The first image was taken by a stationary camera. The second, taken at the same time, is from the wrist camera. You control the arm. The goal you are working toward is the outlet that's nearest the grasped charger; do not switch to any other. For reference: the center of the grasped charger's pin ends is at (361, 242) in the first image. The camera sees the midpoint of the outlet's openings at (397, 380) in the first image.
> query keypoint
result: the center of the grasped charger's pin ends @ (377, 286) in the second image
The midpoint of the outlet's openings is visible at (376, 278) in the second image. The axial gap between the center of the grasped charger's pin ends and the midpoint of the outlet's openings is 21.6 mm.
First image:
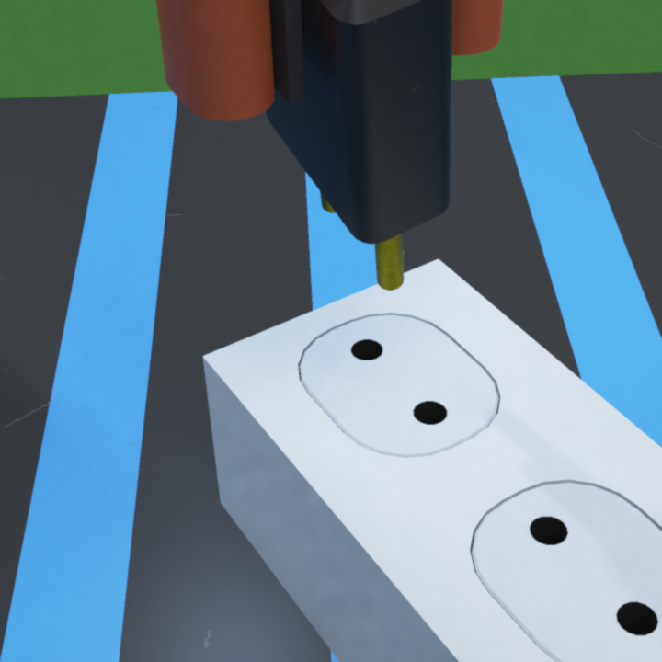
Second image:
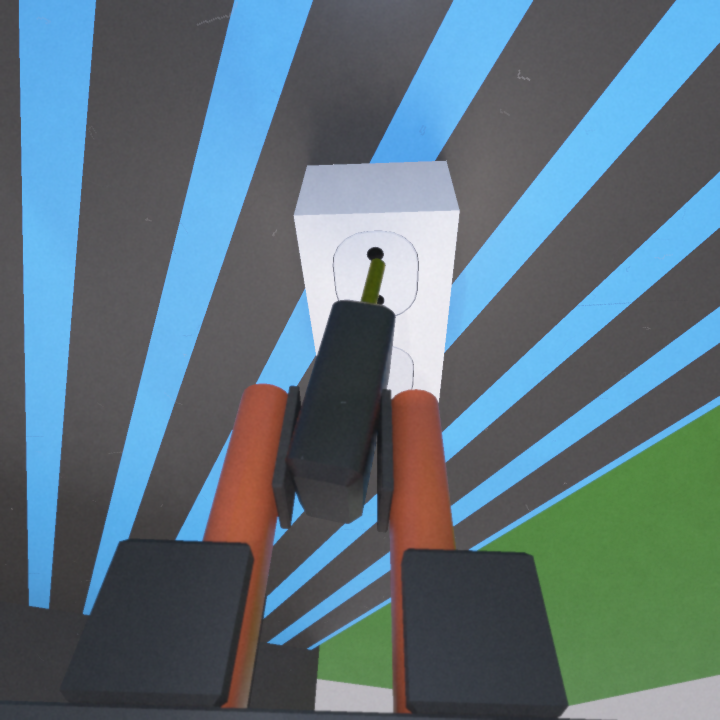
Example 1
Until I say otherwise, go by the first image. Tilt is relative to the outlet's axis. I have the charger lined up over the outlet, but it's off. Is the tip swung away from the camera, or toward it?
Away from the camera.
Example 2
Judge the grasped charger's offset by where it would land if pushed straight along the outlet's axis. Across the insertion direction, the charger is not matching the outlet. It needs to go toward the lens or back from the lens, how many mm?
Toward the lens, 10 mm.
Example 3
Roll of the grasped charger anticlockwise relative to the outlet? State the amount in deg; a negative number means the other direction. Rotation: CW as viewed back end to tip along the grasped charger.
-4
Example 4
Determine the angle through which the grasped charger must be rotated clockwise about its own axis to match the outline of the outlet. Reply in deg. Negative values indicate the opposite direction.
-4
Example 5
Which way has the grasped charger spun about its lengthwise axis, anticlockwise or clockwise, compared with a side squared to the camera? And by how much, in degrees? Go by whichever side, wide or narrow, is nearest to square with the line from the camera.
anticlockwise, 26°
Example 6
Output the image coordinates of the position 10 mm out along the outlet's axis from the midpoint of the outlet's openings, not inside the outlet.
(398, 335)
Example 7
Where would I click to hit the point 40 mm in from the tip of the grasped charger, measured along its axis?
(347, 61)
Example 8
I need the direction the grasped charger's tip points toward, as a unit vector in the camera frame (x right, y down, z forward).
[0.07, 0.57, 0.82]
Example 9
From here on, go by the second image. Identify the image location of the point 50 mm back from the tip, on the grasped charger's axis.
(339, 442)
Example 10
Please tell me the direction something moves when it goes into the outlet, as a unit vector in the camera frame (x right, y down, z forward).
[0.02, -0.70, 0.71]
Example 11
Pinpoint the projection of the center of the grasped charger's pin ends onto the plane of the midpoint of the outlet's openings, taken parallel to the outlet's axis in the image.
(377, 247)
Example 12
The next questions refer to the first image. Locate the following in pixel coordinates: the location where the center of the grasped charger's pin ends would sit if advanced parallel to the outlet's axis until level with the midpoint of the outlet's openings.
(362, 340)
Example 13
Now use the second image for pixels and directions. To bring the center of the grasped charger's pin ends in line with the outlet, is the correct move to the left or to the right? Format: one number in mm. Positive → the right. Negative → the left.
0
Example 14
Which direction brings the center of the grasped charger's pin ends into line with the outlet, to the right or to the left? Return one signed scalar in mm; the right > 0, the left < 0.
0
